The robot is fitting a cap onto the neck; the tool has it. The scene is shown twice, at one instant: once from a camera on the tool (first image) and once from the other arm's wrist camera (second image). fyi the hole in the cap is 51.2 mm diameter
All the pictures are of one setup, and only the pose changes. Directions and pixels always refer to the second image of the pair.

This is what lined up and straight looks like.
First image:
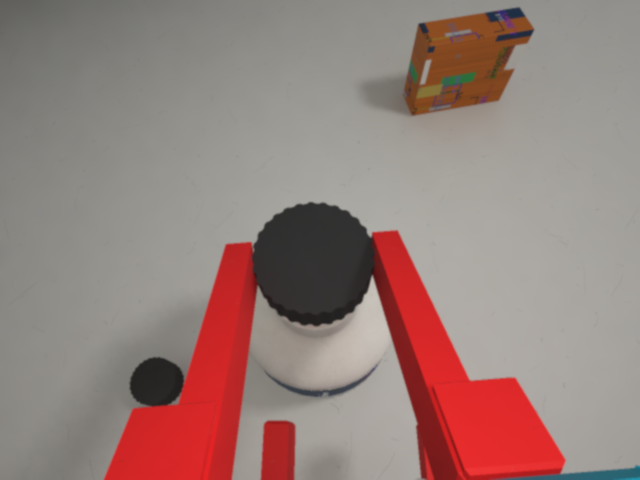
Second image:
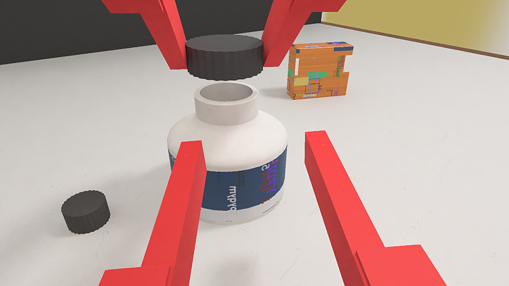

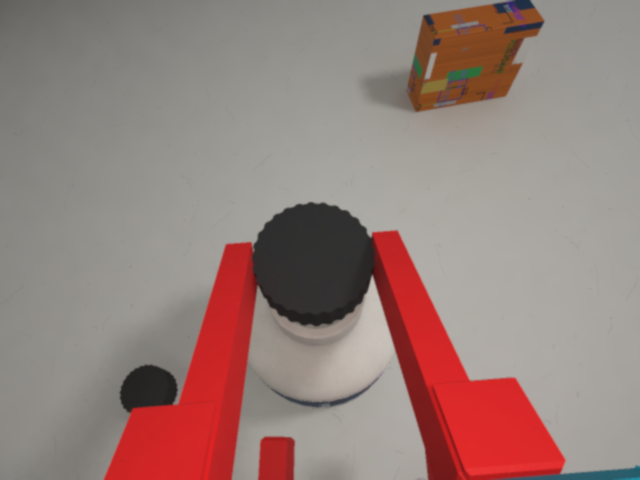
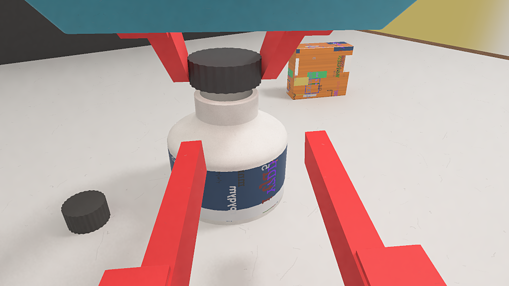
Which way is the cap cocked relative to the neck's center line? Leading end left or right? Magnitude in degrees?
0.0°

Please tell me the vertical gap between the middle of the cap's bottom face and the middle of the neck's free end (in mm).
6.0 mm

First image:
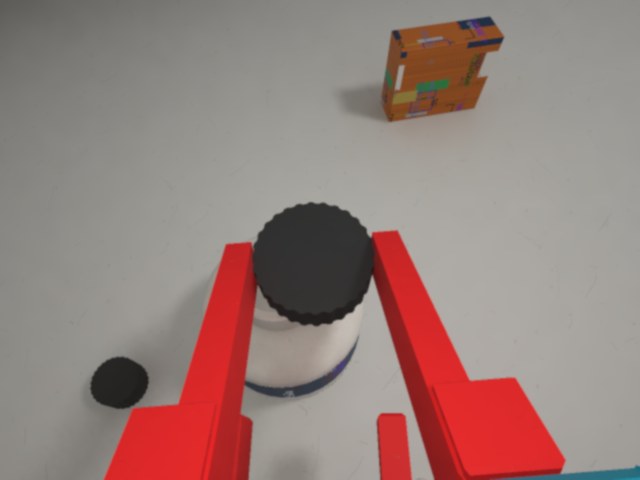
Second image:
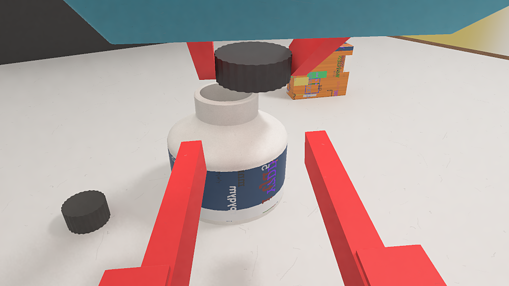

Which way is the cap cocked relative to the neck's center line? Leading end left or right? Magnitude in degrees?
Right, 0.5°

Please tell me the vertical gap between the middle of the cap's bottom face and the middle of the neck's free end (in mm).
11.9 mm

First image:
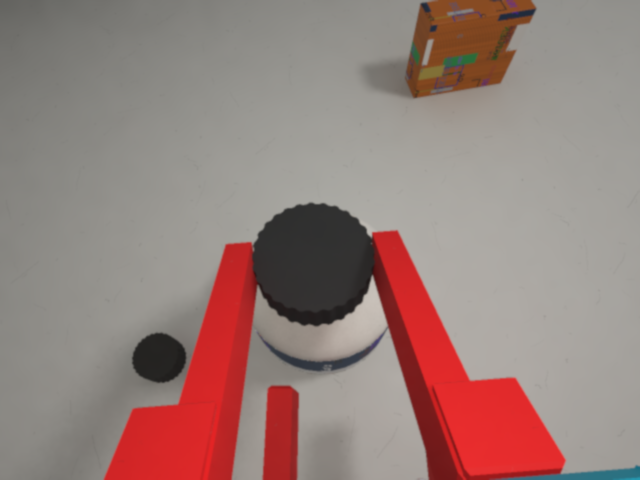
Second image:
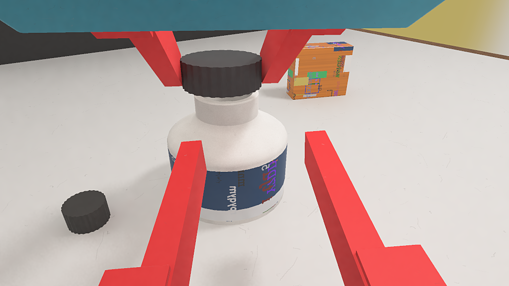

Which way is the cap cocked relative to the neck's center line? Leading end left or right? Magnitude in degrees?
0.0°

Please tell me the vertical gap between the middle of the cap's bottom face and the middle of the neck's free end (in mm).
10.7 mm
